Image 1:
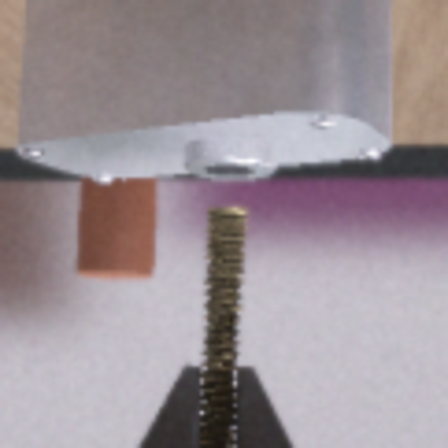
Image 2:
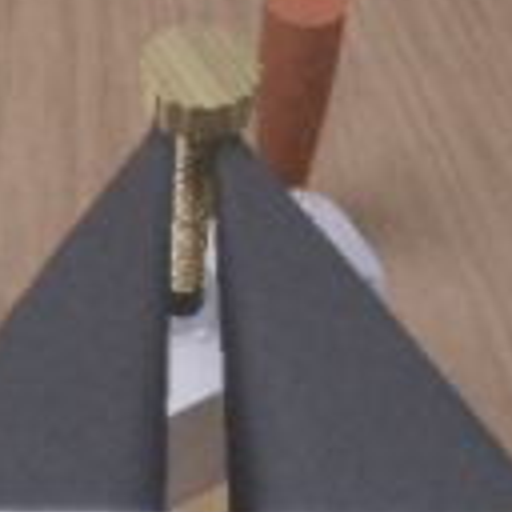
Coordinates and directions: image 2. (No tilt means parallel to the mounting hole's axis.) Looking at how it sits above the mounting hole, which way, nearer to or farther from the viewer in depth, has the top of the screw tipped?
Away from the viewer
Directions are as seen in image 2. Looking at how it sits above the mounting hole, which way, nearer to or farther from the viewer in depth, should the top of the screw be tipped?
Toward the viewer
